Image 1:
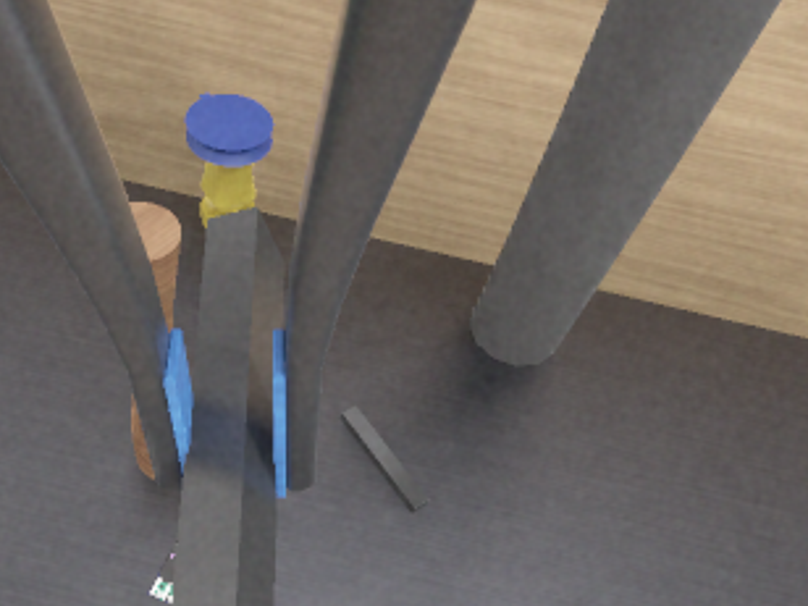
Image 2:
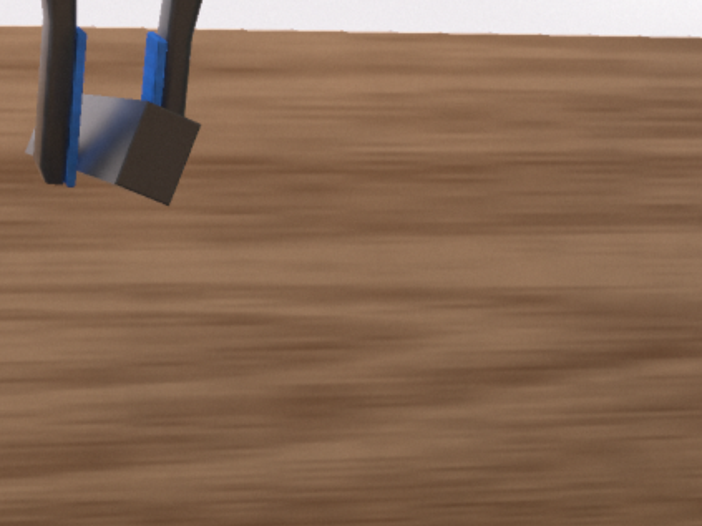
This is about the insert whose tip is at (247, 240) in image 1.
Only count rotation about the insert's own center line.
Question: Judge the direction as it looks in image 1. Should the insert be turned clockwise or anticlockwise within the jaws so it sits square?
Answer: Clockwise
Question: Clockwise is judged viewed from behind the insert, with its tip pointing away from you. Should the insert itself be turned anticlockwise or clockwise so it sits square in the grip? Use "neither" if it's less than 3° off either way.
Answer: Clockwise
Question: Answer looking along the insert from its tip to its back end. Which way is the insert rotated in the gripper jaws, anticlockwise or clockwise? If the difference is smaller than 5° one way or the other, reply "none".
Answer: Clockwise
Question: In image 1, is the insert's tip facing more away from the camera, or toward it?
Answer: Away
